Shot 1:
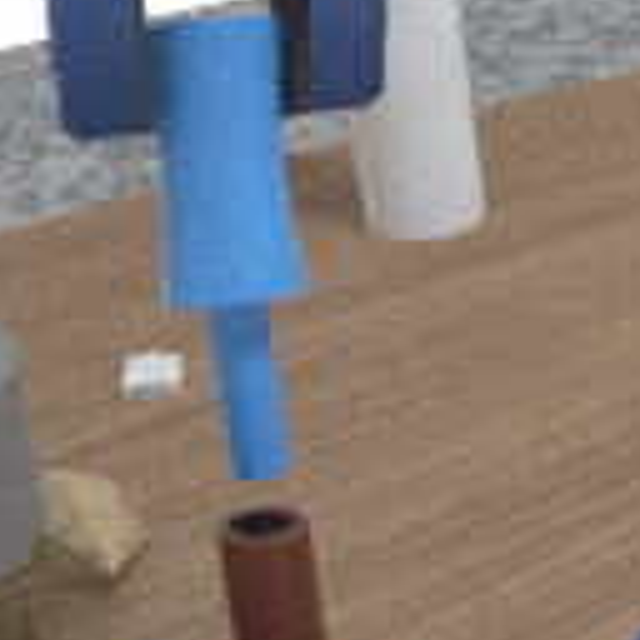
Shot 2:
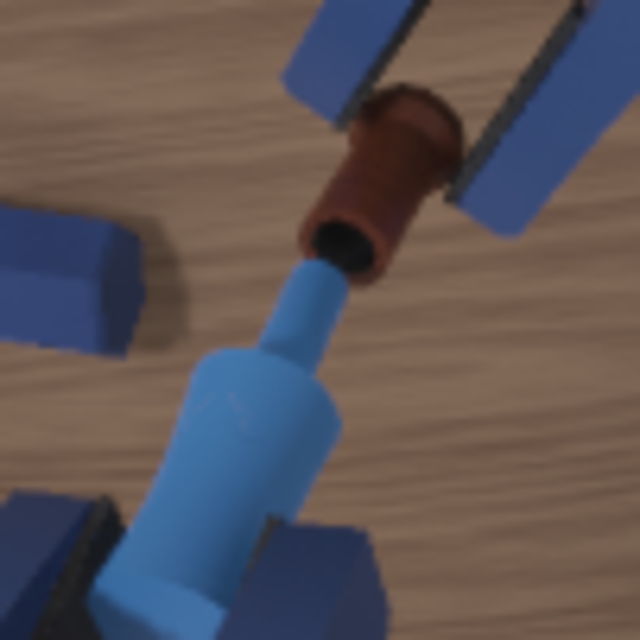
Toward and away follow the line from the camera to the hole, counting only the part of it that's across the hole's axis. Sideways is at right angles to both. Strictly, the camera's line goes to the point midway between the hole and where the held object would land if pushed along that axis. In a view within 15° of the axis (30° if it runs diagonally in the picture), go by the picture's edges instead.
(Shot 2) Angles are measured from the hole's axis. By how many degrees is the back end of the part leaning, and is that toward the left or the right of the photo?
4°, toward the right.

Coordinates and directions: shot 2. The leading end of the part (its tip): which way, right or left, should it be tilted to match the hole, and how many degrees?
Right, 4°

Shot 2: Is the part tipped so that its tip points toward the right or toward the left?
Its tip points toward the left.

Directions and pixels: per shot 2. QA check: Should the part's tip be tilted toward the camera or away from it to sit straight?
The tip should be tilted 4° away from the camera.
